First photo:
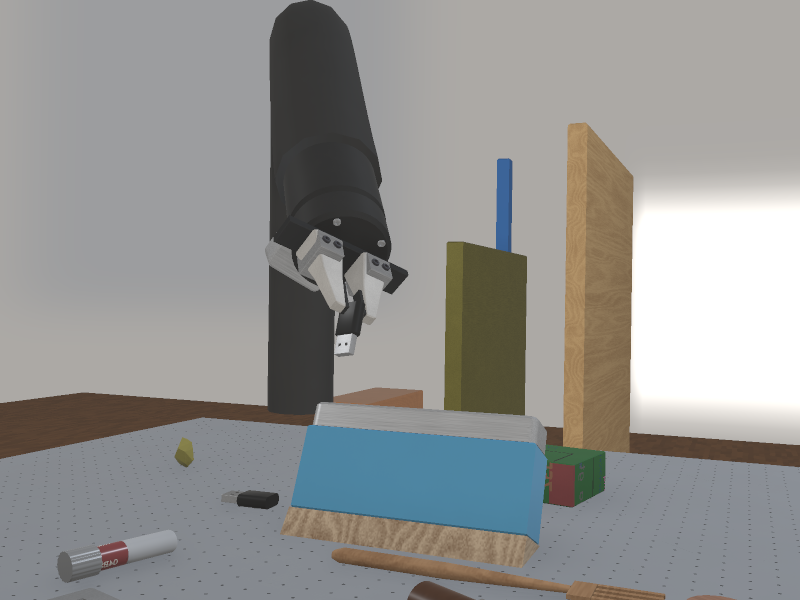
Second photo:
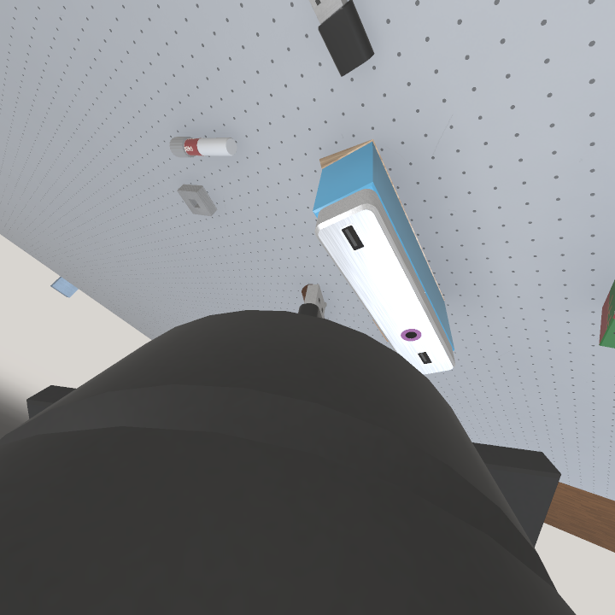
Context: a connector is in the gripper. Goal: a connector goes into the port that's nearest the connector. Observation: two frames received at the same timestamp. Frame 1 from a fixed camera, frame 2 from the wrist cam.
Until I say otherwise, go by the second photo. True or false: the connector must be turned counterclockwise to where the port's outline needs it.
True
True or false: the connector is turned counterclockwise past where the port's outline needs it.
False
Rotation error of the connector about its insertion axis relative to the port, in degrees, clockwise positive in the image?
+18
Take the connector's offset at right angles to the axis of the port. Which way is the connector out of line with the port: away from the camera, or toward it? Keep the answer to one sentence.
It is out of line away from the camera.
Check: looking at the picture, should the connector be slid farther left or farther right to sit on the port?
Farther right
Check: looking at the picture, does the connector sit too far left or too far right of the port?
Too far left
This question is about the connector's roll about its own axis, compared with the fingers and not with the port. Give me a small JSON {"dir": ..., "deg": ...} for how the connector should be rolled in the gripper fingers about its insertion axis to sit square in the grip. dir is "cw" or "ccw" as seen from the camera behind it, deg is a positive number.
{"dir": "cw", "deg": 16}
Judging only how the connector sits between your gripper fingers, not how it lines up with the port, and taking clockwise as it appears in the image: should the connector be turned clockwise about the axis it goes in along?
Yes
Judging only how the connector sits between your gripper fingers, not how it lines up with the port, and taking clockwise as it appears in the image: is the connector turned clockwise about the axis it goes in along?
No
